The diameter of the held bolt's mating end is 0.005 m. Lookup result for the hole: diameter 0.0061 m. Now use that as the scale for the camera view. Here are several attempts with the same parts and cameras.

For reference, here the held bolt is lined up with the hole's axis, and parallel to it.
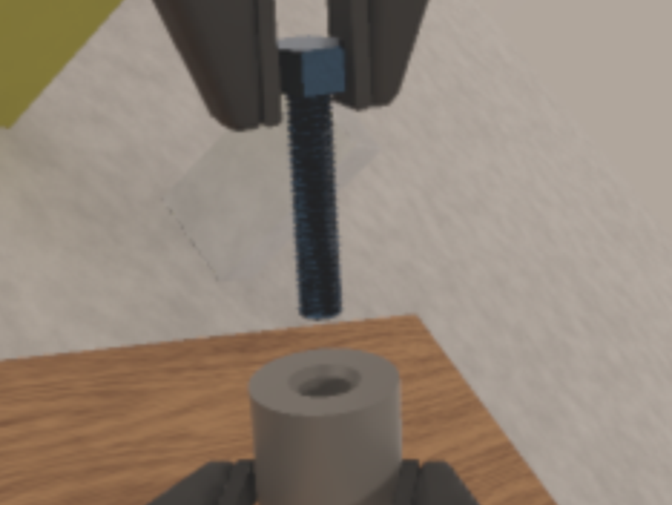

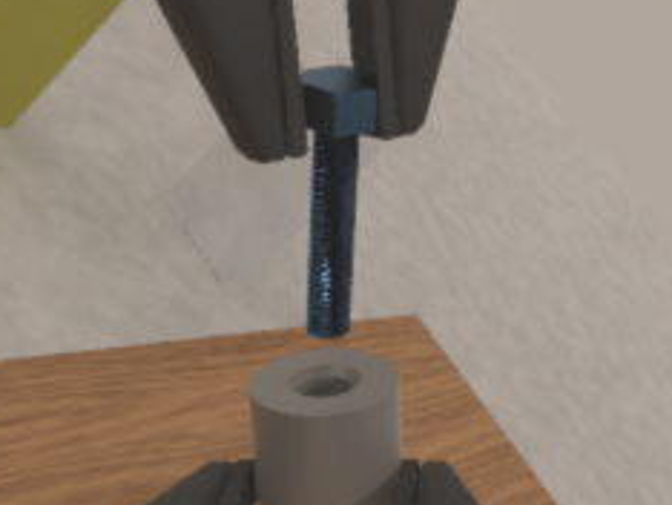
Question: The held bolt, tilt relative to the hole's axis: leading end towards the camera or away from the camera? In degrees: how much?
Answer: Away, 9 deg
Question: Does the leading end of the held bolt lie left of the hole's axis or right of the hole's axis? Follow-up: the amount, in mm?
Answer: Right, 1 mm
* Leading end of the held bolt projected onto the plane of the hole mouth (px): [330, 375]
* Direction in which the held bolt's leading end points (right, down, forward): [-0.11, 0.88, 0.46]

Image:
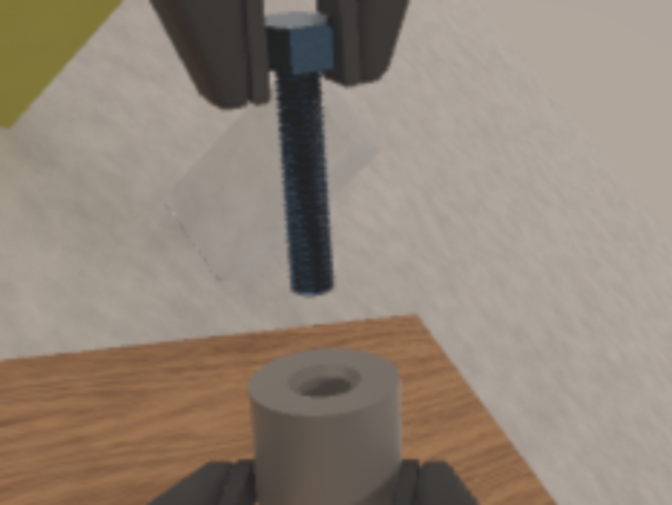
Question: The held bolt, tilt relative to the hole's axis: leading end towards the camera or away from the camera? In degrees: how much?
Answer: Away, 2 deg
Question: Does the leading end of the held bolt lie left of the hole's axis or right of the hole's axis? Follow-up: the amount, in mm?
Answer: Left, 1 mm
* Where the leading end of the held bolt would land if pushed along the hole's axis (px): [317, 375]
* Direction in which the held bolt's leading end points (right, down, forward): [0.00, 0.93, 0.37]

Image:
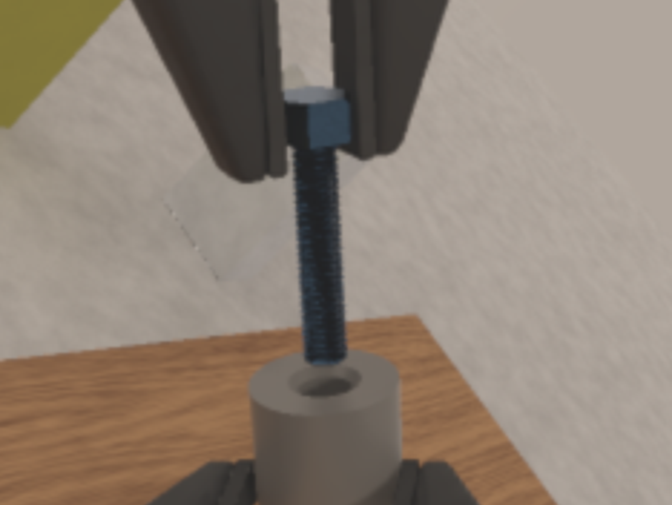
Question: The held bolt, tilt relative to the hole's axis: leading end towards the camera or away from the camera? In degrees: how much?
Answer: 0 deg
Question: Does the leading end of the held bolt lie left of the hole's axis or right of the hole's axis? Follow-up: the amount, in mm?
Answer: 0 mm
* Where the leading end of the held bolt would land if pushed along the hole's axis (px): [326, 381]
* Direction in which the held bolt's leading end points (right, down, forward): [0.00, 0.94, 0.33]

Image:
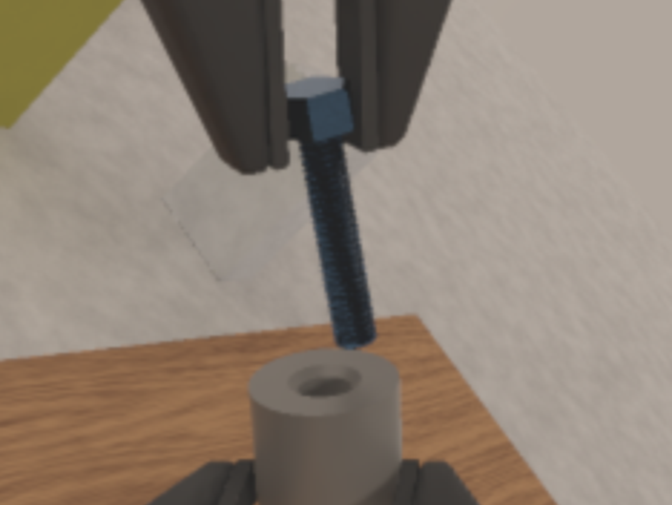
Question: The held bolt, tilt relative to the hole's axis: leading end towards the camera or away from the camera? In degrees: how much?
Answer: Away, 3 deg
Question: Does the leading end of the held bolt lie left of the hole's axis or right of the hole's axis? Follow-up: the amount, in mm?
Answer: Right, 4 mm
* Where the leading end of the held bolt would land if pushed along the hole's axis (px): [357, 369]
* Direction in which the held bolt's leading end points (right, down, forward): [0.11, 0.91, 0.39]
